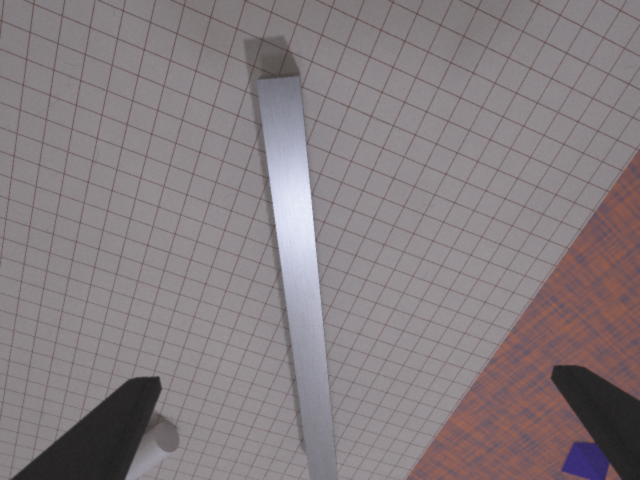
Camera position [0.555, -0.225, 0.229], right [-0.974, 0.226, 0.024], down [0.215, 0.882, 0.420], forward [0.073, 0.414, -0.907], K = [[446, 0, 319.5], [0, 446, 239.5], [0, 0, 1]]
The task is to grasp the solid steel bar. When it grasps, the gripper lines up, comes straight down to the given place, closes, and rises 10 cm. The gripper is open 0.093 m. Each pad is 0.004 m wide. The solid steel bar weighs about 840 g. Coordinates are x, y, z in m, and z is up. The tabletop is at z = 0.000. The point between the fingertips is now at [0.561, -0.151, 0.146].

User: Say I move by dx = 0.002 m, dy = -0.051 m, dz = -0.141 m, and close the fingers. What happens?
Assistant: It swings in the fingers, since they grip too far from its center of mass.

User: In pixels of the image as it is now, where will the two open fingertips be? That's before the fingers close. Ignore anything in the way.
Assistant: [205, 92] and [400, 89]

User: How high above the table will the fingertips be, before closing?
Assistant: 0.006 m
